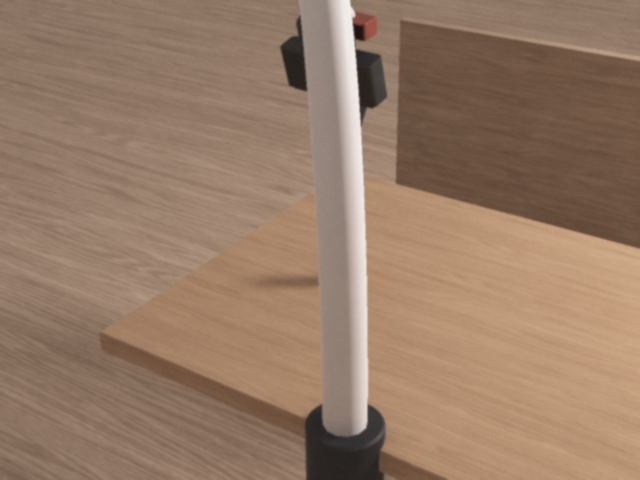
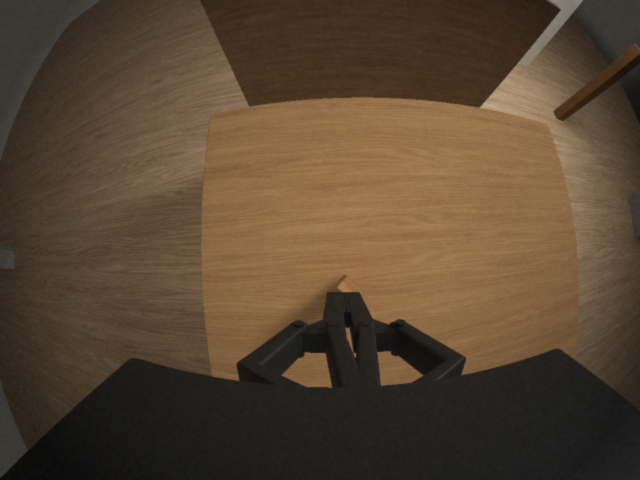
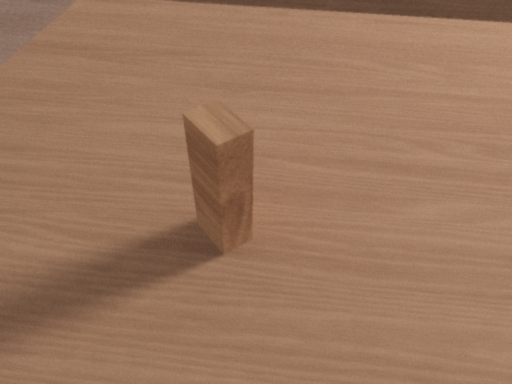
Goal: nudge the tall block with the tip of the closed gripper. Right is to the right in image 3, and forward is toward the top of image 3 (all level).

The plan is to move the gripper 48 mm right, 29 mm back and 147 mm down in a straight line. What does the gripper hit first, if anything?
Nothing
